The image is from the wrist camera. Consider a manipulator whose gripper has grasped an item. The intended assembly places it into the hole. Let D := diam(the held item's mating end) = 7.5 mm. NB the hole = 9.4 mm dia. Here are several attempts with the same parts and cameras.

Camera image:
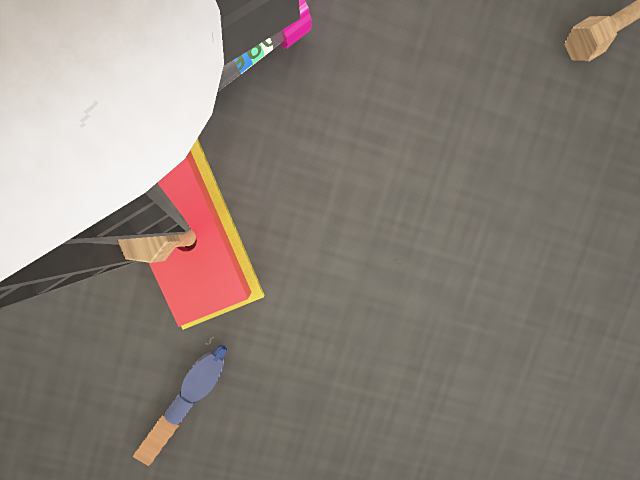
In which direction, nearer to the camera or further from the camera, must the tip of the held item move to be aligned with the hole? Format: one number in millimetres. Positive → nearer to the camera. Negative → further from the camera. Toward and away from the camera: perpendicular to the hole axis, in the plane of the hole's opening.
-1.3

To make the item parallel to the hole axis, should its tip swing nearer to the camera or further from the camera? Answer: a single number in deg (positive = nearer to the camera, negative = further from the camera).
-3
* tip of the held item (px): (187, 237)
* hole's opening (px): (185, 240)

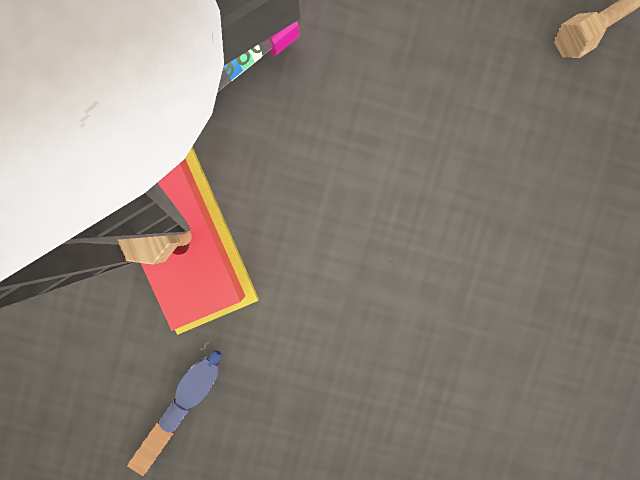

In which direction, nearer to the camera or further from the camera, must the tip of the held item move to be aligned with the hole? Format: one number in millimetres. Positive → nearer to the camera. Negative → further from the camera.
-3.1

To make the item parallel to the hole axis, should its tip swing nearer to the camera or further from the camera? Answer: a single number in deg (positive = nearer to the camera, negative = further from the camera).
1
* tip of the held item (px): (182, 236)
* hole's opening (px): (178, 244)

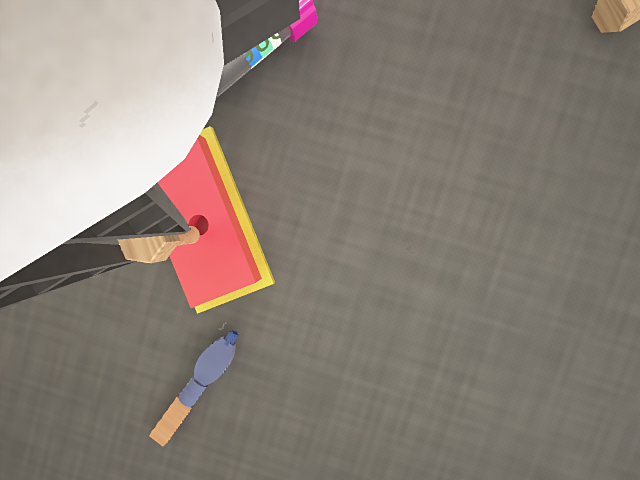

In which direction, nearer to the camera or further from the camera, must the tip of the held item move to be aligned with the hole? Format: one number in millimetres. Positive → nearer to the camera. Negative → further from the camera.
-0.4

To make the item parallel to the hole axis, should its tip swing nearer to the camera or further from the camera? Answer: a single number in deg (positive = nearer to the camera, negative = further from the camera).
0
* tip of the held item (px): (191, 234)
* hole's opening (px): (198, 225)

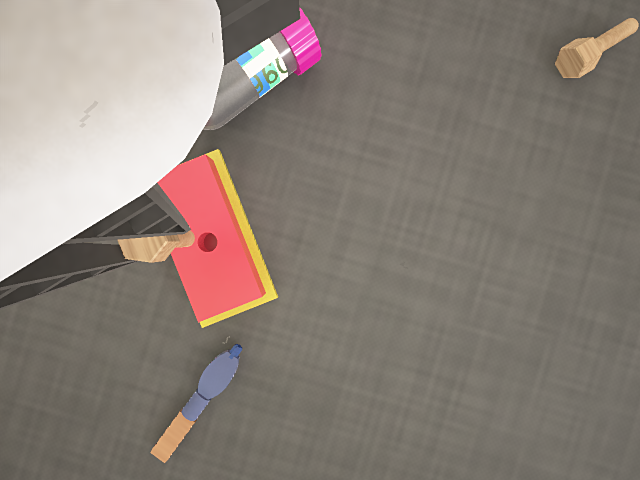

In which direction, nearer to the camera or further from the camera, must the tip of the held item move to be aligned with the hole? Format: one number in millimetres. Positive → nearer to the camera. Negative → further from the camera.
3.8

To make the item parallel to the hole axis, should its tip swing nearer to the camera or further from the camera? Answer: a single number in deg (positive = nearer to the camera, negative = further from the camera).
0
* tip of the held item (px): (185, 238)
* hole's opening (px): (207, 242)

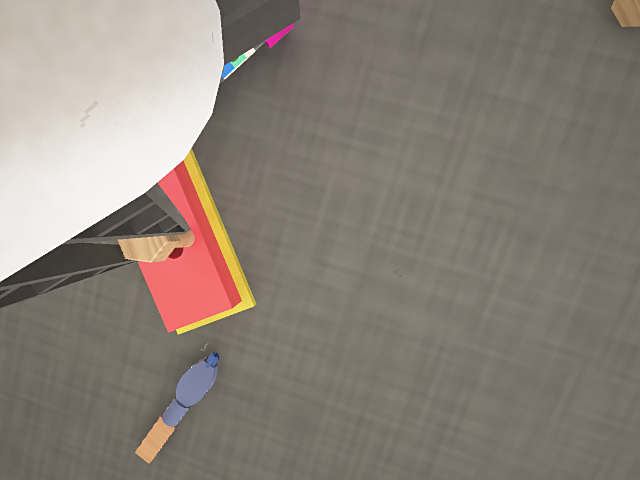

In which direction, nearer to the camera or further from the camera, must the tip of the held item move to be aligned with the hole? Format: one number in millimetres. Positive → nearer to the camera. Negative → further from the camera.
-7.4

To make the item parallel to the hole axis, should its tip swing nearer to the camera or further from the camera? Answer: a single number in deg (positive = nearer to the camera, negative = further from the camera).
8
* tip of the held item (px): (185, 238)
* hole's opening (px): (173, 248)

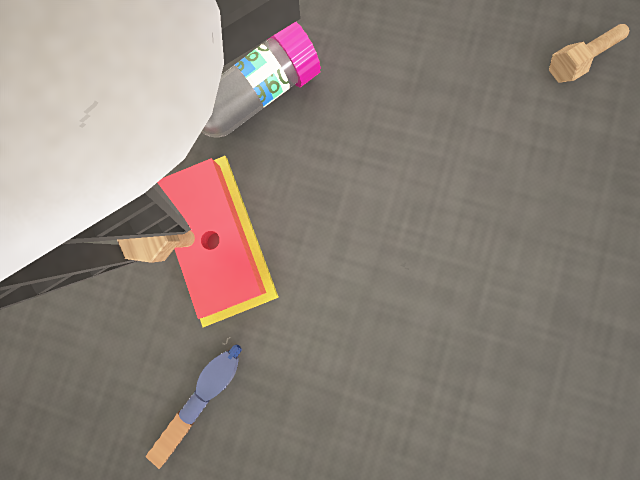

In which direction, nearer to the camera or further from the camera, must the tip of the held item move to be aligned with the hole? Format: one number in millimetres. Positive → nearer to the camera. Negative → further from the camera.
1.4

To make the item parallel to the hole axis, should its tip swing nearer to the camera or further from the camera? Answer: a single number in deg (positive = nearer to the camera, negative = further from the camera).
5
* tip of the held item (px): (185, 238)
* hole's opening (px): (210, 240)

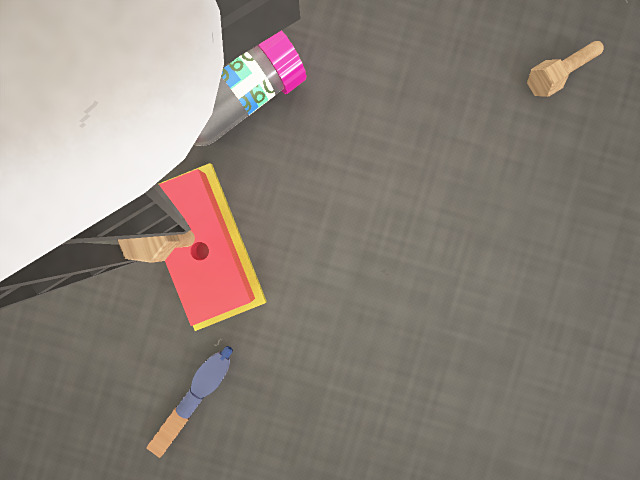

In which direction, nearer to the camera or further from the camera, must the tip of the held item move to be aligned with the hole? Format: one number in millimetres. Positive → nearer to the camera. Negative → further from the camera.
-4.1

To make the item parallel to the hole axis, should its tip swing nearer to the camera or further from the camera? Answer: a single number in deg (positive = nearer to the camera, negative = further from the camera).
0
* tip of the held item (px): (185, 238)
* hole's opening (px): (199, 251)

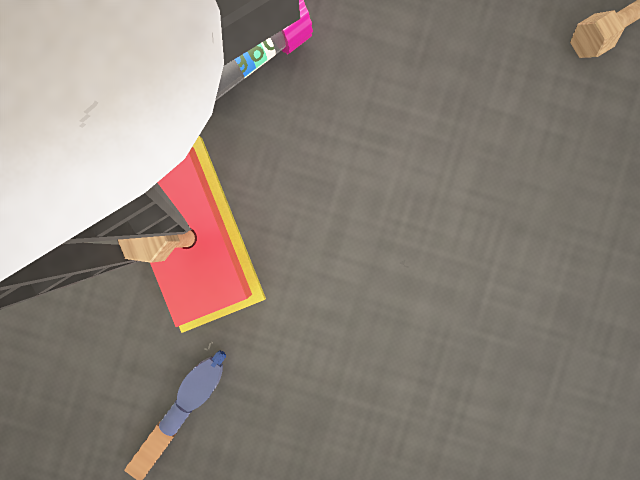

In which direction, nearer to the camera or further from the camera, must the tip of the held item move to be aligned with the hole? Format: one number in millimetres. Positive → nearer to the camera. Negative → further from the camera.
0.0

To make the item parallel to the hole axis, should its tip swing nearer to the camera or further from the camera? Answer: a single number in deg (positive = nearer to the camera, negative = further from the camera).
0
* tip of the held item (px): (185, 238)
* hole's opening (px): (186, 238)
